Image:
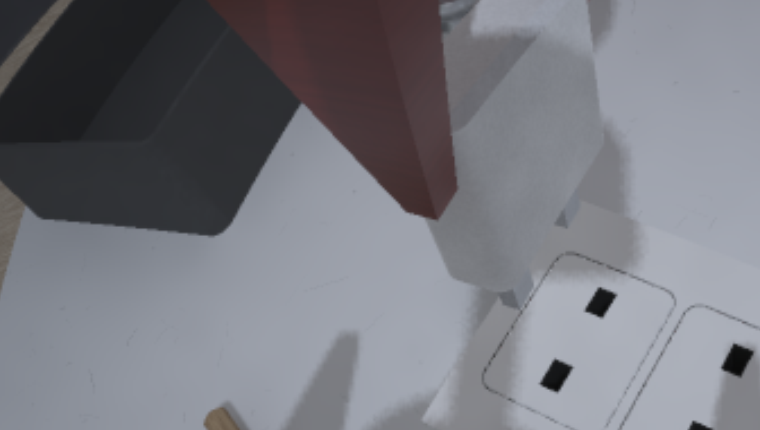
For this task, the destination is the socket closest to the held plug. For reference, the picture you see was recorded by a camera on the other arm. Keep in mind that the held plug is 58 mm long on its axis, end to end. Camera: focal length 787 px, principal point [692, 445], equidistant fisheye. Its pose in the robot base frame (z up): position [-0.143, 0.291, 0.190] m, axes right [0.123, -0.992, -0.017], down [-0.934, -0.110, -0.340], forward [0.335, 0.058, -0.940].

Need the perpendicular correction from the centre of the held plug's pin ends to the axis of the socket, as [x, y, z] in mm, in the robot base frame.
[-2.3, -3.3, 0.0]
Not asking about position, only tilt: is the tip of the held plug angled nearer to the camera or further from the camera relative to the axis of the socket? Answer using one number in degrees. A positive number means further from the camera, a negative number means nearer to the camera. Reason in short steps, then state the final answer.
If it were straight, the held plug would be seen about 36° from end-on
It's seen about 39° from end-on
Its tail end leans 39 - 36 = 3° further from the camera, so its tip points nearer to the camera
Final answer: -3
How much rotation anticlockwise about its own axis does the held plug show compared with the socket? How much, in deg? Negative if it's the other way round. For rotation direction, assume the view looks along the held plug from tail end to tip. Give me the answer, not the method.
+5
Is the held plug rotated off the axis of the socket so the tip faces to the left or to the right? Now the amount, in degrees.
left, 2 degrees
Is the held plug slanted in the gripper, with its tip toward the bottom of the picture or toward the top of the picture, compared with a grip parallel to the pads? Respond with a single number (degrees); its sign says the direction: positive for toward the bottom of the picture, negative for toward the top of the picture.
+4
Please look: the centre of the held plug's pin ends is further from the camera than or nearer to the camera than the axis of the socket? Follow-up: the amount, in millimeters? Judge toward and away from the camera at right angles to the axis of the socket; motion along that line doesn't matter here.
further, 3.5 mm
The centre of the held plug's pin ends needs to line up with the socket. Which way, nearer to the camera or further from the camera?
nearer
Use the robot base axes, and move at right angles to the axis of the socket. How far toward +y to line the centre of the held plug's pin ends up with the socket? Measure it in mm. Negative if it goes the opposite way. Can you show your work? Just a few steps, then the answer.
Move to the right ≈ 1.9 mm, along [0.45, -0.89, 0.00]
Move further from the camera ≈ -3.5 mm, along [0.89, 0.45, 0.00]
y: 1.9 × -0.89 + -3.5 × 0.45 = -3.3 mm
Final answer: -3.3
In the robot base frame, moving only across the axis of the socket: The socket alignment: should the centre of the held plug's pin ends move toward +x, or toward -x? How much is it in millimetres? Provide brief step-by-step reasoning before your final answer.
Move to the right ≈ 1.9 mm, along [0.45, -0.89, 0.00]
Move further from the camera ≈ -3.5 mm, along [0.89, 0.45, 0.00]
x: 1.9 × 0.45 + -3.5 × 0.89 = -2.3 mm
Final answer: -x, 2.3 mm
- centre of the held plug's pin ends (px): [543, 255]
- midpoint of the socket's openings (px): [578, 338]
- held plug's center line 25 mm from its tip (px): [521, 173]
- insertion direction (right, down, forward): [0.02, 0.34, 0.94]
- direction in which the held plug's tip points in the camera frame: [0.00, 0.40, 0.92]
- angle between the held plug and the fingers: 4 degrees
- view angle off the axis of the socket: 29 degrees
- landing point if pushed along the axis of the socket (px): [567, 328]
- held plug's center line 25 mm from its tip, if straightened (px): [518, 180]
